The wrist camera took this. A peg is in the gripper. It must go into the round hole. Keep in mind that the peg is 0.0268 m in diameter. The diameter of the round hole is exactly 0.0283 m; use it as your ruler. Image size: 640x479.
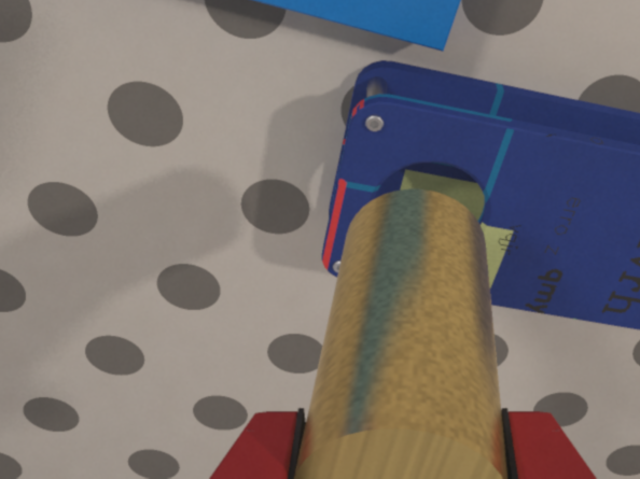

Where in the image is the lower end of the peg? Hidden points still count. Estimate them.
(415, 248)

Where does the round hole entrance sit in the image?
(429, 212)

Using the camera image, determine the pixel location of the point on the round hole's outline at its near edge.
(427, 165)

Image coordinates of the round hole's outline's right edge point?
(486, 210)

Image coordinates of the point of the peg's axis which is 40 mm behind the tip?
(404, 422)

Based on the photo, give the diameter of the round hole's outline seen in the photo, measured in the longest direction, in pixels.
113 px

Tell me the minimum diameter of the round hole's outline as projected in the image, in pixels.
90 px

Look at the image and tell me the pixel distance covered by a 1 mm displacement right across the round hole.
4.0

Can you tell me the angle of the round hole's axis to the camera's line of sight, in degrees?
37.1°

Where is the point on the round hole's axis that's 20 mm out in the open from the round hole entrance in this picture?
(432, 266)

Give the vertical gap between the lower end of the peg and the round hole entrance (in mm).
34.4 mm

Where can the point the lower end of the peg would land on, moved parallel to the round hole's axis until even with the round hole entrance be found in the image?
(413, 153)

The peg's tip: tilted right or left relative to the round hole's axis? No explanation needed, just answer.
right

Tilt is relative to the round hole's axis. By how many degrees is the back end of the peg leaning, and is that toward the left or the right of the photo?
2.9°, toward the left.

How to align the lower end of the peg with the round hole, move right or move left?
right

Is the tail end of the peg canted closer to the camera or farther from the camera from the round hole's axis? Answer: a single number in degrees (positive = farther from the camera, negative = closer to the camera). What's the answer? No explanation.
-3.3

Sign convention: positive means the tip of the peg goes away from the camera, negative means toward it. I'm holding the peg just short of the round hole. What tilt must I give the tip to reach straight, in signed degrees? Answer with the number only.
-3.3

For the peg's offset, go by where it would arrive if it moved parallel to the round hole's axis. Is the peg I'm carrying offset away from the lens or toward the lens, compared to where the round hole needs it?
It's offset toward the lens.

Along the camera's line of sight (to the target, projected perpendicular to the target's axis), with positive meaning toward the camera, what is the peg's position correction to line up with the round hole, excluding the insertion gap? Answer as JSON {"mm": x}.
{"mm": -17.5}

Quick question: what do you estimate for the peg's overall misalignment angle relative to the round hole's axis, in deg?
4.4°
